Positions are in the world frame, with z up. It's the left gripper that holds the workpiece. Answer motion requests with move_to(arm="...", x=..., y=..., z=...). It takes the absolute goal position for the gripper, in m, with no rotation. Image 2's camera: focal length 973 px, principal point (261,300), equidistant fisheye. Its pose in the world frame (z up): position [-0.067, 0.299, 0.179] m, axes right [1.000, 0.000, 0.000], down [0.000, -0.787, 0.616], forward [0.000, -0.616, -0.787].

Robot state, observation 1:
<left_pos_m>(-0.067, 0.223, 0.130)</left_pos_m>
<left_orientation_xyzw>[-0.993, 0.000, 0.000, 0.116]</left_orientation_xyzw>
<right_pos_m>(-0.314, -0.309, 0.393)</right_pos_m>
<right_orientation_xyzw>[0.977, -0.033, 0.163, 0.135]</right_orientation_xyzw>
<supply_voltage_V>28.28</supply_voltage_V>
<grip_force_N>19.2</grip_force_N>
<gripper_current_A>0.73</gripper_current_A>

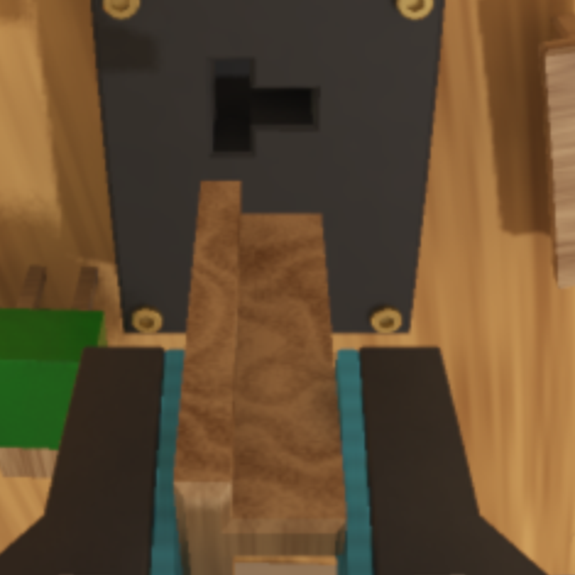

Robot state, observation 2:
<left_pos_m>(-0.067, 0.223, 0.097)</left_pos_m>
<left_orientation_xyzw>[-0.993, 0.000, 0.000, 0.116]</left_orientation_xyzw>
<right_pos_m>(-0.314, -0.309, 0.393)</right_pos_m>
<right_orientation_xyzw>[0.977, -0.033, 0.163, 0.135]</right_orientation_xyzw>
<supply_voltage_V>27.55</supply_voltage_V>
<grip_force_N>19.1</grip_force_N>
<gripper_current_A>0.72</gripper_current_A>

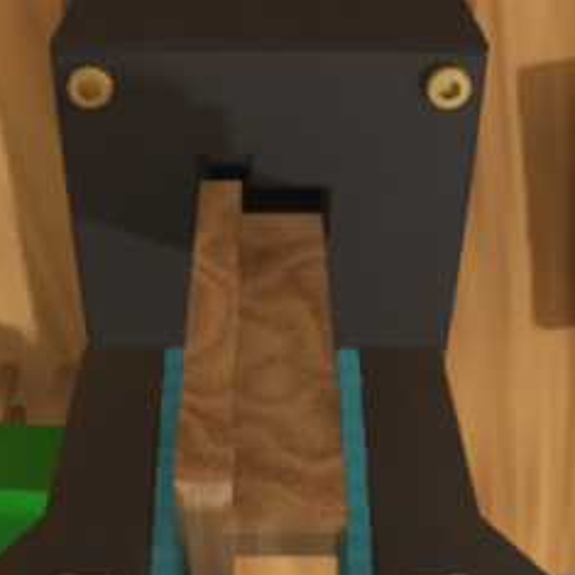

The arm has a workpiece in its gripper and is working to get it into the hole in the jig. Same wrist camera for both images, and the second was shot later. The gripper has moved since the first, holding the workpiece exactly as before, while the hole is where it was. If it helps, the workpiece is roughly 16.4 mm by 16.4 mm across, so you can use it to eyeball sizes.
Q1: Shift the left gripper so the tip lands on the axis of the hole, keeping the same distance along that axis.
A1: move_to(arm="left", x=-0.067, y=0.223, z=0.097)
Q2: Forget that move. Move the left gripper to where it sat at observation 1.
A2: move_to(arm="left", x=-0.067, y=0.223, z=0.130)
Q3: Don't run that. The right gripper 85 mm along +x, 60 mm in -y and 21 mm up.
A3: move_to(arm="right", x=-0.229, y=-0.369, z=0.414)
